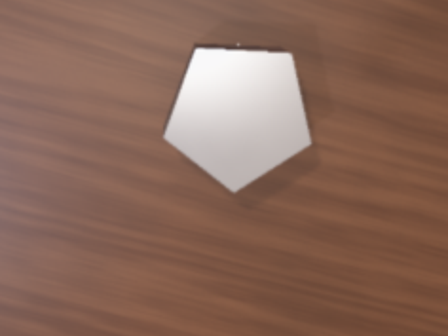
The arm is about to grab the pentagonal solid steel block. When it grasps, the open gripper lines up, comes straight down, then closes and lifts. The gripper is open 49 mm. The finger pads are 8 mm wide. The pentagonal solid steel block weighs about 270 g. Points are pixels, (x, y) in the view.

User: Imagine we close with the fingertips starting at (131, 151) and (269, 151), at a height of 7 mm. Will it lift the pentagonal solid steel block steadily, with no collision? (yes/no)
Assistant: no
